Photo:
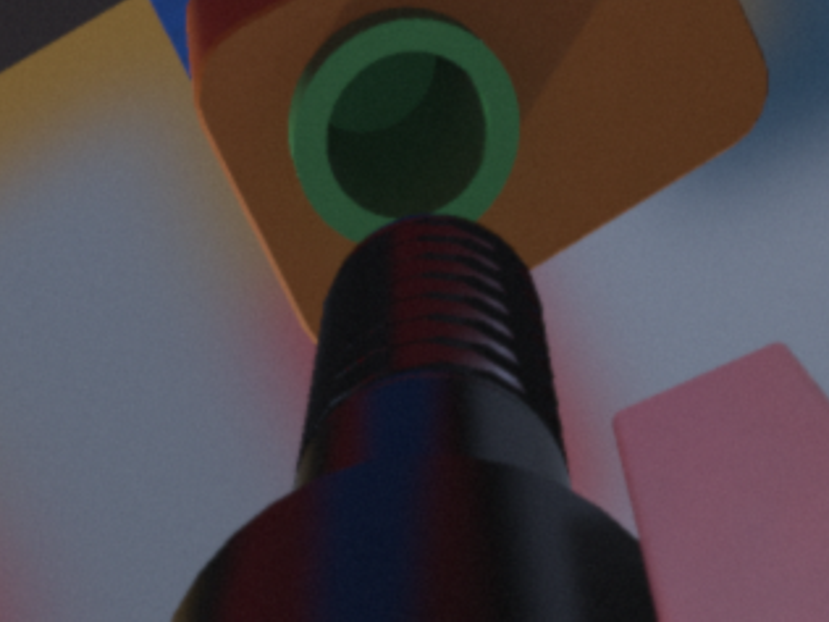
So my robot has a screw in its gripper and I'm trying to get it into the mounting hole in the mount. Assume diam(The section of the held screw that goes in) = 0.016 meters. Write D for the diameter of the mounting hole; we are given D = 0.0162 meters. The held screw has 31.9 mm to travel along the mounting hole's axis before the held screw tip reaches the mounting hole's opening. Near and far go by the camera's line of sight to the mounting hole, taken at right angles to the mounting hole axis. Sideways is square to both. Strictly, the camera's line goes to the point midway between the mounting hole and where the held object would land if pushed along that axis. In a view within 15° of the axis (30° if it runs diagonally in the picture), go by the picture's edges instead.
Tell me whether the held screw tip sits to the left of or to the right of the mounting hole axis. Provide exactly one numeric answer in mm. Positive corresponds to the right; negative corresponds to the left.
-5

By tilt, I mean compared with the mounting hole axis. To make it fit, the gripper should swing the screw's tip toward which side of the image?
Left

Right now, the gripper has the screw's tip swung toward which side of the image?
Right

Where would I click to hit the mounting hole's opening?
(409, 134)

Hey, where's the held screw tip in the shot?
(433, 317)

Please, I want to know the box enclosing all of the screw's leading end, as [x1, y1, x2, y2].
[331, 216, 534, 418]

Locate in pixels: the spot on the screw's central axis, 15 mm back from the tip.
(432, 450)

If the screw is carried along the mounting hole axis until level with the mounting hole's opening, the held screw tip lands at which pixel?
(360, 154)

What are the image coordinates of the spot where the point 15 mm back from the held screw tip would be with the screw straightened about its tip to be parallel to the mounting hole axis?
(488, 442)

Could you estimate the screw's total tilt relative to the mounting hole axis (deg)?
13 deg
